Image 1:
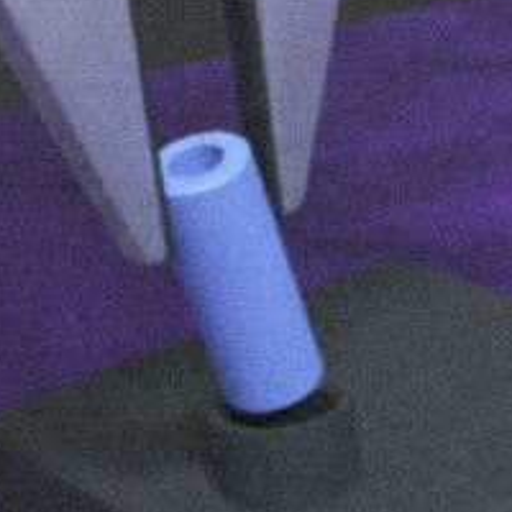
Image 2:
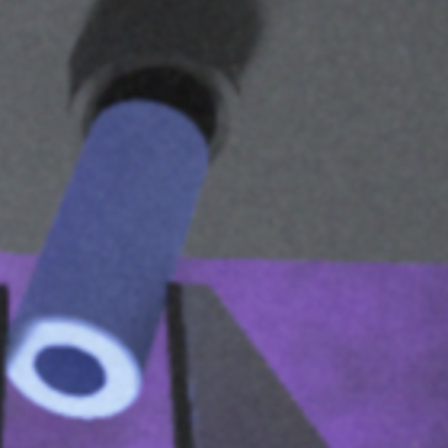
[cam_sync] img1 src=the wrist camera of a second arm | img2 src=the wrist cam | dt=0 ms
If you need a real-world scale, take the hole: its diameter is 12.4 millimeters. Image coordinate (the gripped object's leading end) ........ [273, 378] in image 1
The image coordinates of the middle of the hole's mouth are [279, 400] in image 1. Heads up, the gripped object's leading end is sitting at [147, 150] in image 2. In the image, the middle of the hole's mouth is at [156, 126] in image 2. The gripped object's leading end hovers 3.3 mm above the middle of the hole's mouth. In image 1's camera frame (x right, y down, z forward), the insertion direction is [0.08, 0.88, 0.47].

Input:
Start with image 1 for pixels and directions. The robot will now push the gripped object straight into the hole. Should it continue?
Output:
Not yet. Tilt the gripped object's rear end 9° right and 12° away from the camera, pivoting on its tip. Move the gripped object 1.0 mm away from the camera. Then guide it straight in.
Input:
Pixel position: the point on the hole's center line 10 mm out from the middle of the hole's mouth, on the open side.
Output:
[268, 321]
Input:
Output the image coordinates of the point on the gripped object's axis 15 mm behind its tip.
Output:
[235, 273]
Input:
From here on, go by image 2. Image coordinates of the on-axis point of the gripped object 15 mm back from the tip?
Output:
[111, 253]
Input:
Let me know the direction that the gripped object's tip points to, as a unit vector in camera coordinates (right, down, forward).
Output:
[0.24, -0.66, 0.71]
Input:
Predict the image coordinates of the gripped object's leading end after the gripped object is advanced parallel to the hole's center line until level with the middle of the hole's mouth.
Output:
[146, 131]
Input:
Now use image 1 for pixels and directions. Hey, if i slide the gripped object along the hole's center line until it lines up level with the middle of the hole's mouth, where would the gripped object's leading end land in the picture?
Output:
[277, 404]
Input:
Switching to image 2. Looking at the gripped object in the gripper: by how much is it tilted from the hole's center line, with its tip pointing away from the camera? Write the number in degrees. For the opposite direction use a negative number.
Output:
-3
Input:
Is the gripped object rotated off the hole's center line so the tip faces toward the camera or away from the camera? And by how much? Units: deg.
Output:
3° toward
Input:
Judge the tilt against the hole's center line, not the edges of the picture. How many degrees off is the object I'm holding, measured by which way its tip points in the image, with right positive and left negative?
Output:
15°
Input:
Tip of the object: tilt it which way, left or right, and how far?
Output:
15° to the left
